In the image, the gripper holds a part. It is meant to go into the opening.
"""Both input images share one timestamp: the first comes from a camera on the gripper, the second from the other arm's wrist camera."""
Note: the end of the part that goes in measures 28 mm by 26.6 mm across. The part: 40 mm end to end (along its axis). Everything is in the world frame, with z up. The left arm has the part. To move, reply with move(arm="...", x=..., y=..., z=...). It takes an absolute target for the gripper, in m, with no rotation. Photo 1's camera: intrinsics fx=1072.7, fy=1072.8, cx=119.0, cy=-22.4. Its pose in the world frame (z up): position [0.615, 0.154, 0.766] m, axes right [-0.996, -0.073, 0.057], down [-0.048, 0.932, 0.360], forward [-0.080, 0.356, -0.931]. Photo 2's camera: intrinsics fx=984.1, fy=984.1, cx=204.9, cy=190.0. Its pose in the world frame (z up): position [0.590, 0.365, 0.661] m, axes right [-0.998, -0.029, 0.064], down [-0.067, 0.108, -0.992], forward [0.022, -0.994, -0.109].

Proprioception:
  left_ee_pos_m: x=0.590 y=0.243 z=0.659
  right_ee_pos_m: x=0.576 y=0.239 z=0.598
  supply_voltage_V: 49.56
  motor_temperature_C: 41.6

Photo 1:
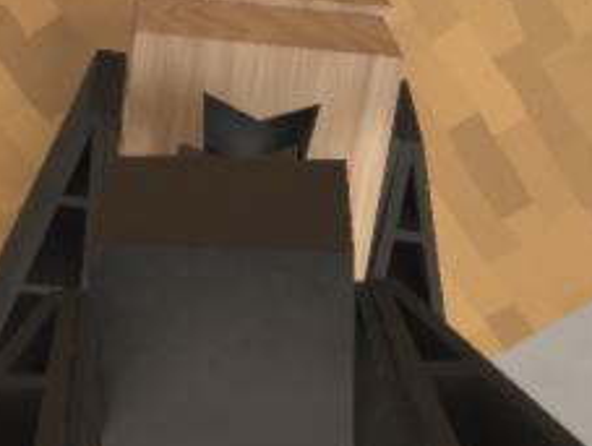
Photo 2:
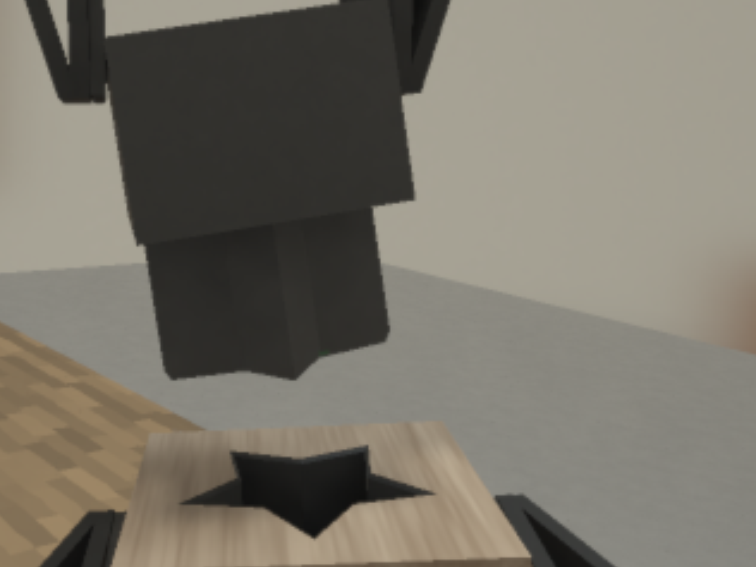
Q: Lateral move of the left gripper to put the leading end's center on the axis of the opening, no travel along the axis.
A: move(arm="left", x=0.587, y=0.244, z=0.659)

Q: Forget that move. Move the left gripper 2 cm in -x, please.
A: move(arm="left", x=0.570, y=0.243, z=0.659)
